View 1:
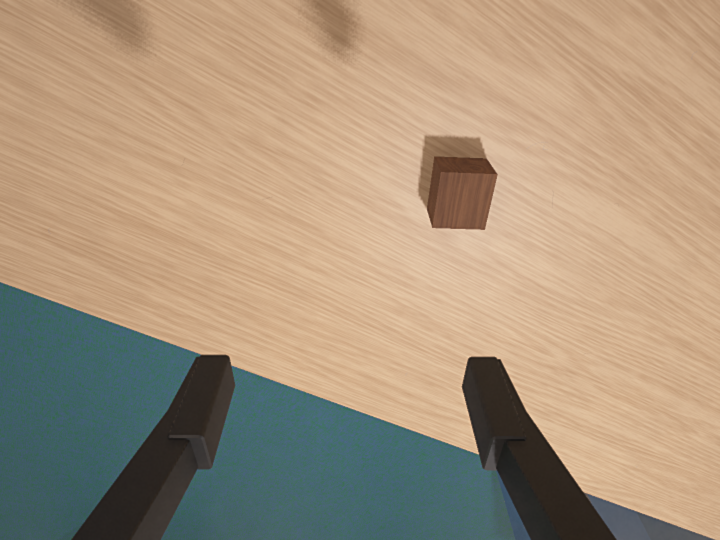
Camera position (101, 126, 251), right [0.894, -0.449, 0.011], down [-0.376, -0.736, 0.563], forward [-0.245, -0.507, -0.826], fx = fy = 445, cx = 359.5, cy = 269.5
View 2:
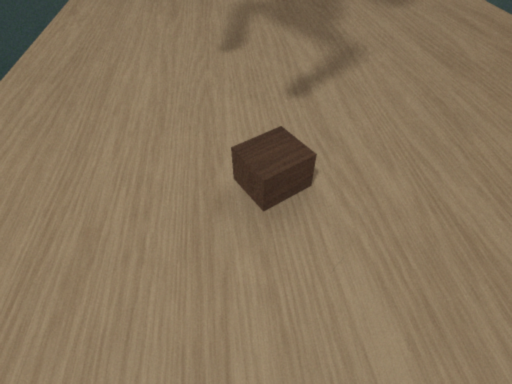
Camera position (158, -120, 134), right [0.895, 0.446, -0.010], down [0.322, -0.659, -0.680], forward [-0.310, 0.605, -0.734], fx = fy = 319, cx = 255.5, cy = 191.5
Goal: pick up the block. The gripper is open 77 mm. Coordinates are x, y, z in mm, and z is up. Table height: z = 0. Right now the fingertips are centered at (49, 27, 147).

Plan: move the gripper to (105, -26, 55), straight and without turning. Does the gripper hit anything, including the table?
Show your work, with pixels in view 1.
Path of the gripper's tip: (349, 371) to (489, 269)
Height above the table: 147 mm to 55 mm
Nothing is in the way.
Answer: No.

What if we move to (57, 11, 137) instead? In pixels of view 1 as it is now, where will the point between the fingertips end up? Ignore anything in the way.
(387, 371)

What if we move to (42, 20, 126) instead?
(340, 346)
